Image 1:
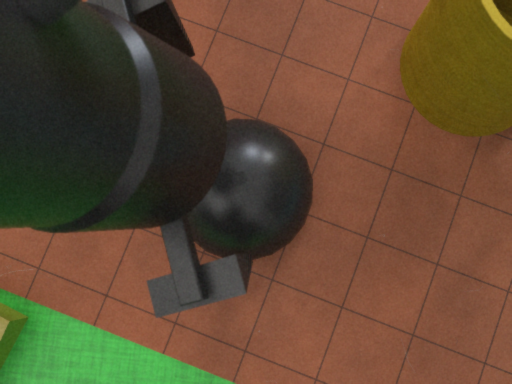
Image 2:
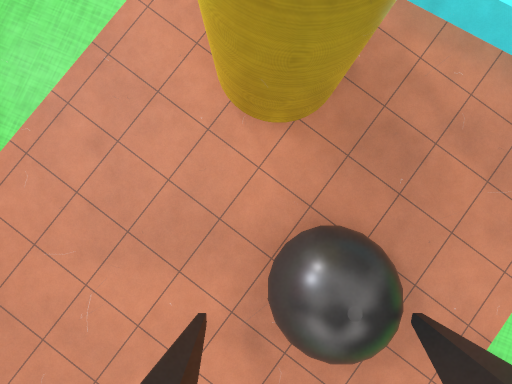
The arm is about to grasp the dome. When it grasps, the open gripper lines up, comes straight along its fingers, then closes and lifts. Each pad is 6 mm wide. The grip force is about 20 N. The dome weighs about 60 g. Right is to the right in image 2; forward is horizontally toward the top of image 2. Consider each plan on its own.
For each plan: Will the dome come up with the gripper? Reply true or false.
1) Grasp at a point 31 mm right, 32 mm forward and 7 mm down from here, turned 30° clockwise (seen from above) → false
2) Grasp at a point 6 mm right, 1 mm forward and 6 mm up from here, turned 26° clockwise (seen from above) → false
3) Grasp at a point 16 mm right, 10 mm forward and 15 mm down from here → true
